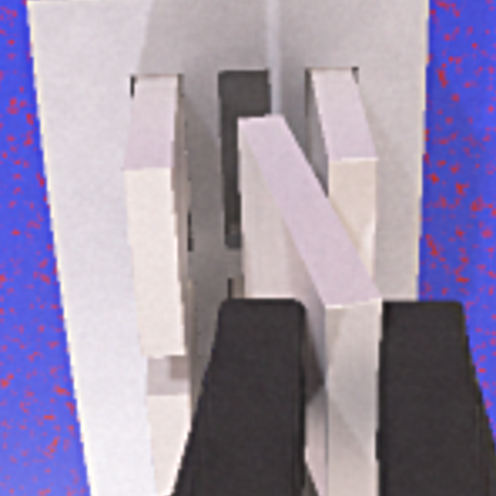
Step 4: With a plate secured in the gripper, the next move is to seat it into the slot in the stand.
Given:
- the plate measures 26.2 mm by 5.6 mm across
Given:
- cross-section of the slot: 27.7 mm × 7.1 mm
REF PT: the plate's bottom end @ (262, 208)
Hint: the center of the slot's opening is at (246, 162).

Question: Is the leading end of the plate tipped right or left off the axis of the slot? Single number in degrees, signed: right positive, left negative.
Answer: -9.2

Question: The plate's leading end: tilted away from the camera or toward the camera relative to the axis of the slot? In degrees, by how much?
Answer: 0.0°

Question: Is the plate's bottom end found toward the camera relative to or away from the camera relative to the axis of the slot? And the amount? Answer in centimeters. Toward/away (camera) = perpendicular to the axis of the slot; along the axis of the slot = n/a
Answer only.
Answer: away, 0.09 cm

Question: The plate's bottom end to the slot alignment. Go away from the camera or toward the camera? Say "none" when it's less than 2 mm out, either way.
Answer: none

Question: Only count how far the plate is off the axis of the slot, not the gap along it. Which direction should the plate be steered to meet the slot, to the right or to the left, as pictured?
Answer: It should be steered to the left.

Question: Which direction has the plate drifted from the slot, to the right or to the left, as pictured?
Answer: It has drifted to the right.

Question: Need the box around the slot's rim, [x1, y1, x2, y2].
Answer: [217, 69, 274, 249]

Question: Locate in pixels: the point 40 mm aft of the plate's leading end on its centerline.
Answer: (341, 387)

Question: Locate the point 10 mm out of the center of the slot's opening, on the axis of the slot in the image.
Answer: (249, 196)

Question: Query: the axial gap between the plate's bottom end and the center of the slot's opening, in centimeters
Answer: 1.18 cm

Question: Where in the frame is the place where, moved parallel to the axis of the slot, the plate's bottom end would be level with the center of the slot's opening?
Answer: (258, 167)
